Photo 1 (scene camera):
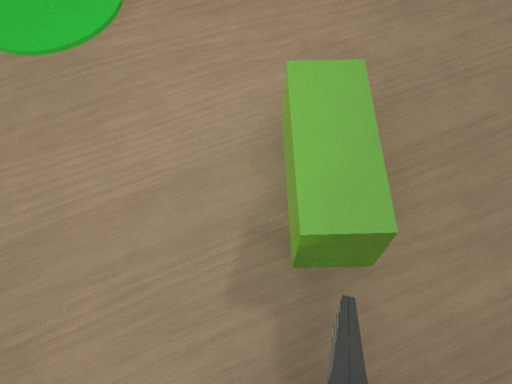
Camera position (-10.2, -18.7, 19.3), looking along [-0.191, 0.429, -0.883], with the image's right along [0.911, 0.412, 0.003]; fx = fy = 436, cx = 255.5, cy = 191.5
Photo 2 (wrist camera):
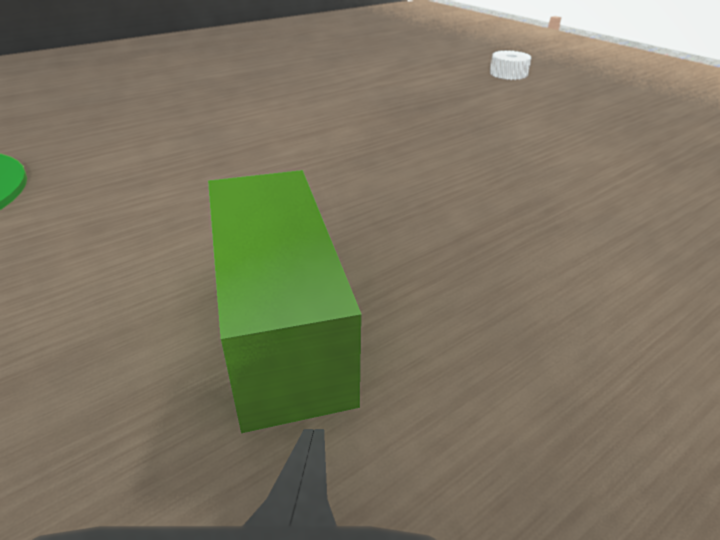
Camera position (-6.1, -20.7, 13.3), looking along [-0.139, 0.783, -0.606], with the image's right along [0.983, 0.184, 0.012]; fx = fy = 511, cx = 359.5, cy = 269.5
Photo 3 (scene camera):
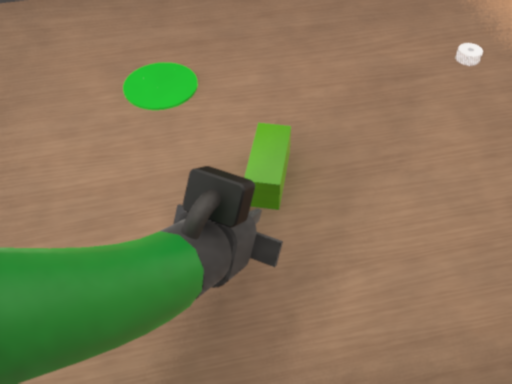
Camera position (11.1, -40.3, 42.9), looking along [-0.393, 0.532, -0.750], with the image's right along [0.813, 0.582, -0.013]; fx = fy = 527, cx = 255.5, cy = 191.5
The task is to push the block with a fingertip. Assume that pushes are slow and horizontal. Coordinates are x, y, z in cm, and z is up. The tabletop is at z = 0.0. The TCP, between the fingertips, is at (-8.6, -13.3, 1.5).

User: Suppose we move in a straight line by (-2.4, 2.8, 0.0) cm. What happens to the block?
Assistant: It slides, and turns clockwise by about 10° (seen from above).
